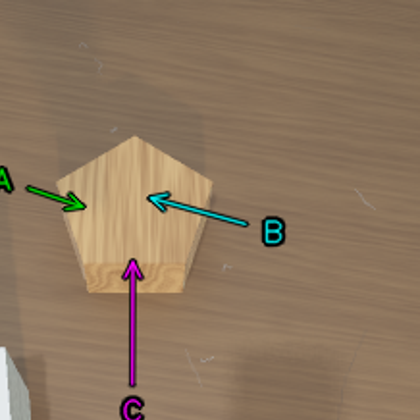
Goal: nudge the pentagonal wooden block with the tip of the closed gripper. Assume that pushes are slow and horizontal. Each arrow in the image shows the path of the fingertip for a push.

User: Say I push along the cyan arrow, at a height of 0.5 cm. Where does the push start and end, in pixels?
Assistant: From (246, 224) to (150, 198)

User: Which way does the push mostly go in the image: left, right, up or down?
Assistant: left

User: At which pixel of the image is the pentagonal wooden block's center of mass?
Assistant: (135, 221)

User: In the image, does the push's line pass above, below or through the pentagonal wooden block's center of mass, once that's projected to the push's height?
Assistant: Above it

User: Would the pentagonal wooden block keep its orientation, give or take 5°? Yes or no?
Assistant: No
